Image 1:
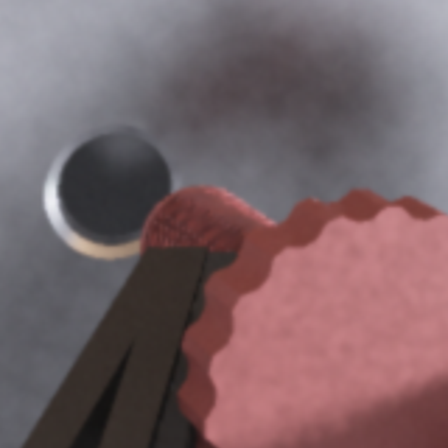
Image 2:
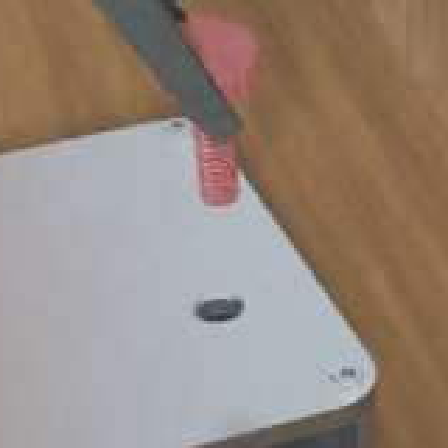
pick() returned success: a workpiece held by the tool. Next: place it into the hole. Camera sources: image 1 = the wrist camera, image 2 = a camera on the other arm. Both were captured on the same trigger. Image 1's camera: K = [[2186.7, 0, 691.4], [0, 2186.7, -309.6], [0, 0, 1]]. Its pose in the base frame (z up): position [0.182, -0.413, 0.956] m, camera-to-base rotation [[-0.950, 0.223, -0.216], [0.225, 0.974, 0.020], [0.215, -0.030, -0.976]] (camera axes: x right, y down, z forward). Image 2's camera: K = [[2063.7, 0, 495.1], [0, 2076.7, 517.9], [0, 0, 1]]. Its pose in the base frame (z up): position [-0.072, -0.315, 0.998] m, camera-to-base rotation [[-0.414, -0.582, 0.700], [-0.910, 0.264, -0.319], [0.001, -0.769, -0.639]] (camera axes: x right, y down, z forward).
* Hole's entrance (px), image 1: (114, 191)
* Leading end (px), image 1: (194, 240)
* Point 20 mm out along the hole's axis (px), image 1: (97, 264)
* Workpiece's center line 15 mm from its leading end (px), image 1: (282, 309)
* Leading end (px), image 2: (219, 194)
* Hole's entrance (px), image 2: (218, 307)
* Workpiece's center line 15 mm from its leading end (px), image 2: (212, 120)
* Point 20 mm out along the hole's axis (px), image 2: (207, 197)
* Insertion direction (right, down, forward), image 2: [0.00, 0.77, 0.64]
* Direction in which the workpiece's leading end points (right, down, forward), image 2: [-0.04, 0.57, 0.82]
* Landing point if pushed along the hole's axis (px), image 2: (232, 324)
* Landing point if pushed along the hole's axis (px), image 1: (197, 159)

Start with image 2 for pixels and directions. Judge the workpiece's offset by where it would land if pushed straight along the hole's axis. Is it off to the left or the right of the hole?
right

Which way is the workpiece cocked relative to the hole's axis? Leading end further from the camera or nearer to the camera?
Further

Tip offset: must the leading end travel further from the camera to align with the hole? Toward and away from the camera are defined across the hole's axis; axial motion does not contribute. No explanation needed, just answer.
Yes

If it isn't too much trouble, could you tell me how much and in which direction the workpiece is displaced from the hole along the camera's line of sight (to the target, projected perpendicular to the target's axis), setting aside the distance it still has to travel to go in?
5 mm toward the camera
